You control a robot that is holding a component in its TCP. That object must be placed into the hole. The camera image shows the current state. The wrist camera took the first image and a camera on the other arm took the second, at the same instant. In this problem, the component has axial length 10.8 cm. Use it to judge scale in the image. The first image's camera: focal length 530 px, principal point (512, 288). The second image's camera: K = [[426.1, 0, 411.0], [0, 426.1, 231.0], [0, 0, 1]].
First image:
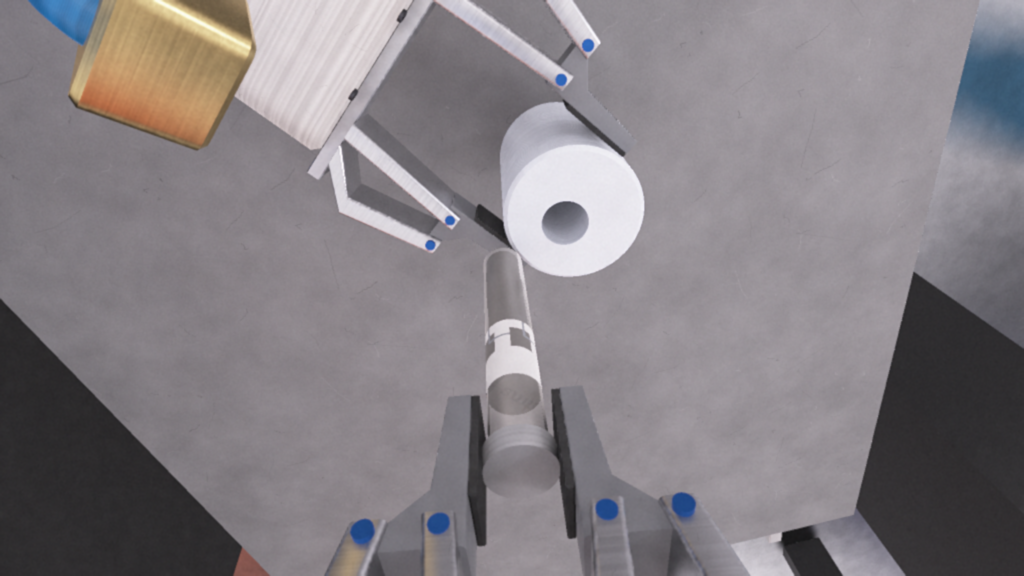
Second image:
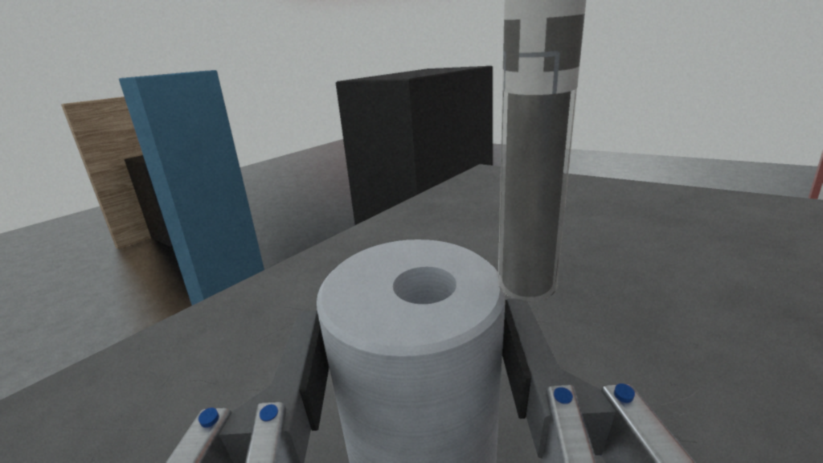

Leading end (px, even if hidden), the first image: (502, 263)
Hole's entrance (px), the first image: (565, 223)
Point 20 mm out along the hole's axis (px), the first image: (571, 244)
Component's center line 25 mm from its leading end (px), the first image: (505, 294)
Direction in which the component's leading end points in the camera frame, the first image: [-0.06, -0.51, 0.86]
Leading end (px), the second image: (526, 286)
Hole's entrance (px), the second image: (424, 284)
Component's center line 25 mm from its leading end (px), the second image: (531, 205)
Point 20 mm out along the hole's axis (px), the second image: (421, 227)
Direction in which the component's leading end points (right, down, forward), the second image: [0.07, 0.88, 0.46]
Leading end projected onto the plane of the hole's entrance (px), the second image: (525, 299)
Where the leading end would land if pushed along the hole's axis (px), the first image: (502, 258)

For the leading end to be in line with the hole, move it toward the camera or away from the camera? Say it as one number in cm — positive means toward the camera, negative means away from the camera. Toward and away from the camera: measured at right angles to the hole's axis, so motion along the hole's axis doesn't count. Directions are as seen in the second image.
-0.62

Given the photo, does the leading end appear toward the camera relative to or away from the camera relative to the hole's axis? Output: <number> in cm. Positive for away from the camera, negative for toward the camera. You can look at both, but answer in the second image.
-0.62

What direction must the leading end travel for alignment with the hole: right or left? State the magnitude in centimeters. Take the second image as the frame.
2.98 cm left

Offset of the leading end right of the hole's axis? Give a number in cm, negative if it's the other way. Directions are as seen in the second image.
2.98

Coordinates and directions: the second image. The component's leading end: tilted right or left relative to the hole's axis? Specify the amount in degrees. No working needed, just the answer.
1 deg right

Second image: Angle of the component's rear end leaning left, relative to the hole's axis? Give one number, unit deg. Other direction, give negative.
1

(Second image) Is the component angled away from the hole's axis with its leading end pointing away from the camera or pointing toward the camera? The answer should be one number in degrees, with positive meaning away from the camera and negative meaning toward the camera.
-1

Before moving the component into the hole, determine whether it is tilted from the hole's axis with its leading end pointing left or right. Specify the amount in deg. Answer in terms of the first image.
1 deg left
